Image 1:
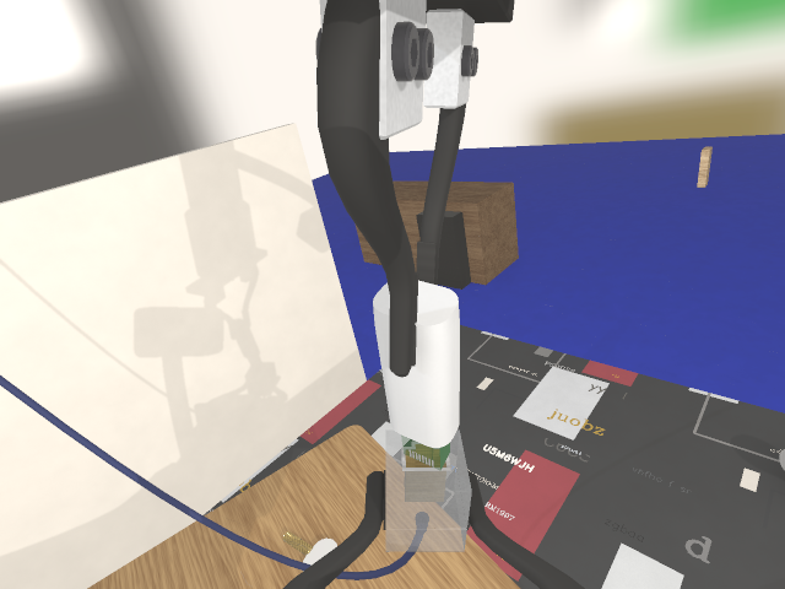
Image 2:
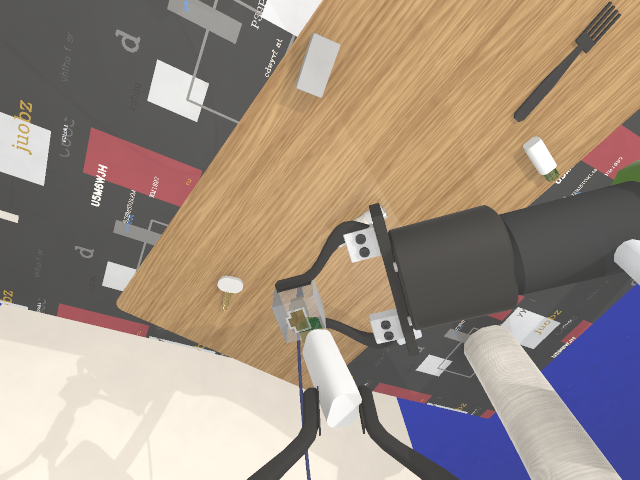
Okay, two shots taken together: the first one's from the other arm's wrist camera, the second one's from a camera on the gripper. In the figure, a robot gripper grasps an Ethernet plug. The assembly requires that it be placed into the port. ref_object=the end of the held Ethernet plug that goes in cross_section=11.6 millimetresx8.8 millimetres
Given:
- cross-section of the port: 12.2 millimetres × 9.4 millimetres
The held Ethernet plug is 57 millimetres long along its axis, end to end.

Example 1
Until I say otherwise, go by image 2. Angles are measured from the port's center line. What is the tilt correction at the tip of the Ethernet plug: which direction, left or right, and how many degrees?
Right, 13°
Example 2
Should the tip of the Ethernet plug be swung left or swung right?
It should be swung right.
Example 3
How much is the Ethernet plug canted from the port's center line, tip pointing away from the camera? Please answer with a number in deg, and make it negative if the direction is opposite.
-2
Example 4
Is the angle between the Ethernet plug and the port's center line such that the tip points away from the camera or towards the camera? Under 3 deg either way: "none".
none
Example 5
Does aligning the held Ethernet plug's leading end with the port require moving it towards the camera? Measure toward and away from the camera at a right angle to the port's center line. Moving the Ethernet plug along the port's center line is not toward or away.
No
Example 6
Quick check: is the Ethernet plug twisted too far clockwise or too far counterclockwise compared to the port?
clockwise
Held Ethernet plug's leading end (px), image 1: [427, 453]
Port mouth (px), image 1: [425, 458]
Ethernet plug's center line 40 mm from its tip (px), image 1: [419, 357]
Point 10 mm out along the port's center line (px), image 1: [426, 433]
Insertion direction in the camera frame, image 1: [-0.01, 0.89, 0.45]
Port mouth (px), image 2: [299, 320]
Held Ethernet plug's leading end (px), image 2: [309, 326]
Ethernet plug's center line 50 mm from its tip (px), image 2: [338, 397]
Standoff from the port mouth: 7.9 mm
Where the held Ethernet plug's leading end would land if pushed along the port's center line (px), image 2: [309, 317]
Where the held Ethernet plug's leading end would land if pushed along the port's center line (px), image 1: [425, 472]
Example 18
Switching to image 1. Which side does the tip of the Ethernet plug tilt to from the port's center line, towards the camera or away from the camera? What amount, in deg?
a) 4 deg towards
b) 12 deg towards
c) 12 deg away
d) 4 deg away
c
